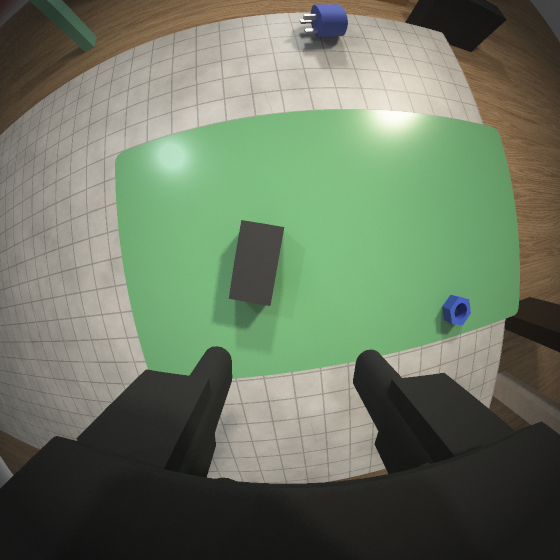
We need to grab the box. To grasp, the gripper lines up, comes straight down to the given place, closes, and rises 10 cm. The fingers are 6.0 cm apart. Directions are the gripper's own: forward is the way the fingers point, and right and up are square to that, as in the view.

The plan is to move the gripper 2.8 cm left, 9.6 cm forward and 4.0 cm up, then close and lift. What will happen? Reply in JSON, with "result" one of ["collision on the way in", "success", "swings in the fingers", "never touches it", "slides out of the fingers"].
{"result": "never touches it"}

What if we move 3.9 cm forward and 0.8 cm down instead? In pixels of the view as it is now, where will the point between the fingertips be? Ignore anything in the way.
[289, 353]

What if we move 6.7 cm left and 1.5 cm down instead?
[166, 384]

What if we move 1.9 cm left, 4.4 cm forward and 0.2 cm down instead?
[260, 340]

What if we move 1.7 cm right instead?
[327, 370]

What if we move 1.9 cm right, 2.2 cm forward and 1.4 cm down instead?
[322, 374]

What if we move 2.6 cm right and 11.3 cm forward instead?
[314, 313]

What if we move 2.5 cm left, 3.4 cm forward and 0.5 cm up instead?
[249, 335]

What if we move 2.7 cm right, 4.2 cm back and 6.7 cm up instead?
[401, 224]
